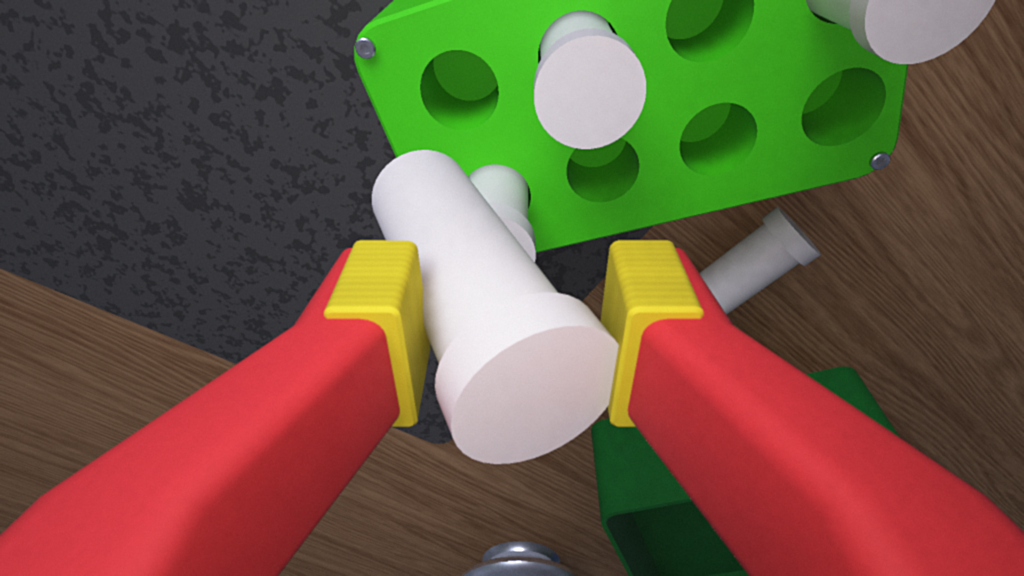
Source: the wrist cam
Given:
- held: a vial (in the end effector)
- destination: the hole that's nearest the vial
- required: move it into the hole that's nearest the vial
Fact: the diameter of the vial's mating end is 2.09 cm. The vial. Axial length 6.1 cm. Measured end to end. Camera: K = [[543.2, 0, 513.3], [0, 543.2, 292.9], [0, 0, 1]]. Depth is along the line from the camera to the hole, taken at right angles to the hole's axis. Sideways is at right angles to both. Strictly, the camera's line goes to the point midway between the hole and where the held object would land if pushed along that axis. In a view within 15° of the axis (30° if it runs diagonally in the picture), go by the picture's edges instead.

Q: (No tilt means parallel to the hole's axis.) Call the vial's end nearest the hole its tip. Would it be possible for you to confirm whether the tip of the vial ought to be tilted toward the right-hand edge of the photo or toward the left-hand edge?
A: It ought to be tilted toward the right-hand edge.
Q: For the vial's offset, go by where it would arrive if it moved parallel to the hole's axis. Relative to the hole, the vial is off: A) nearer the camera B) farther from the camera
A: B
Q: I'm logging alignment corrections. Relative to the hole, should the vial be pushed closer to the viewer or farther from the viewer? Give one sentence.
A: It should be pushed closer to the viewer.
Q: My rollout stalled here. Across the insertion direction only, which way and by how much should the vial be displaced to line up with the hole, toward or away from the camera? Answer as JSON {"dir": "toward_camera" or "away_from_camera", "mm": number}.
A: {"dir": "toward_camera", "mm": 6}
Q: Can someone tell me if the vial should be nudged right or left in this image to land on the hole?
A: It should be nudged right.
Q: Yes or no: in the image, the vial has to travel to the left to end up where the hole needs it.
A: No
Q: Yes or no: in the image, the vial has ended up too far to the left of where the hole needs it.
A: Yes
